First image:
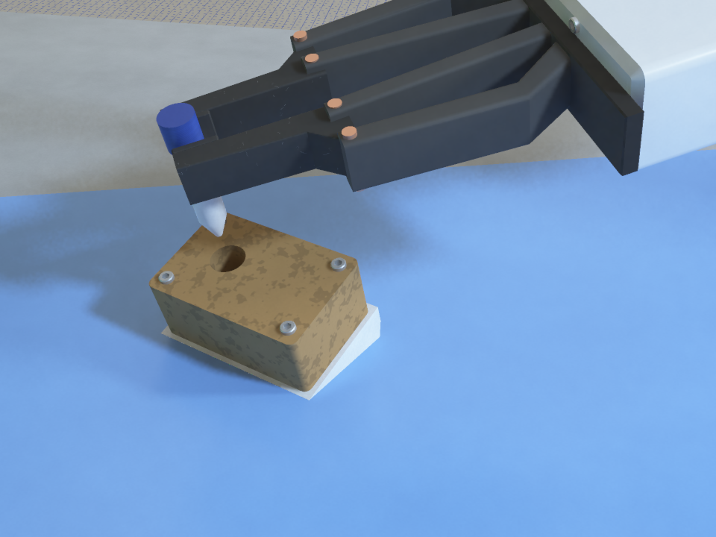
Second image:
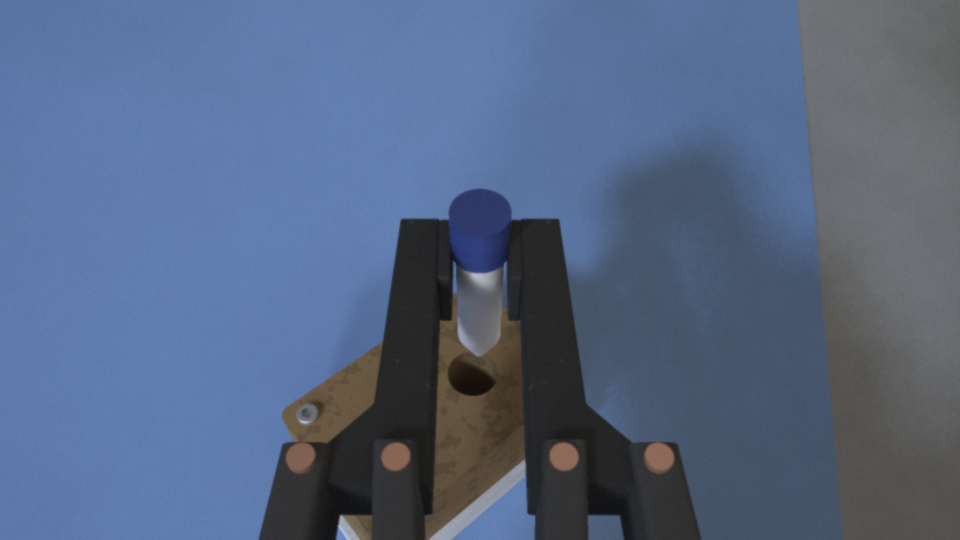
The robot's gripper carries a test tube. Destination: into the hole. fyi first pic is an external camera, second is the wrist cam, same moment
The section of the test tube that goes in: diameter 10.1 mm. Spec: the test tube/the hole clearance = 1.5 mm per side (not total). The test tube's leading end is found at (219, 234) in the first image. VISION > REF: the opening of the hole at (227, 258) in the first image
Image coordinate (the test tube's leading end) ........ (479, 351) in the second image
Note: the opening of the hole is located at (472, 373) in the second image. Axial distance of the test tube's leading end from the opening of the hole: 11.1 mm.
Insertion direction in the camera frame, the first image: [0.15, 0.67, 0.72]
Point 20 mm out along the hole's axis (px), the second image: (473, 333)
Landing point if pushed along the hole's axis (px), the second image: (478, 373)
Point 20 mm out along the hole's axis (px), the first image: (213, 218)
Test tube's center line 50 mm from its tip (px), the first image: (178, 122)
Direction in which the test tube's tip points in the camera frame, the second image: [0.00, 0.59, 0.80]
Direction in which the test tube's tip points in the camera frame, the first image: [0.14, 0.67, 0.73]
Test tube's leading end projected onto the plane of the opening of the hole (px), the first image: (226, 255)
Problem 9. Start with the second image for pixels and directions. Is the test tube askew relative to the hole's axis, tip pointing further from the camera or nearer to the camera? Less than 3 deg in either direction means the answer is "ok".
ok
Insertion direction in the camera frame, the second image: [-0.02, 0.59, 0.81]
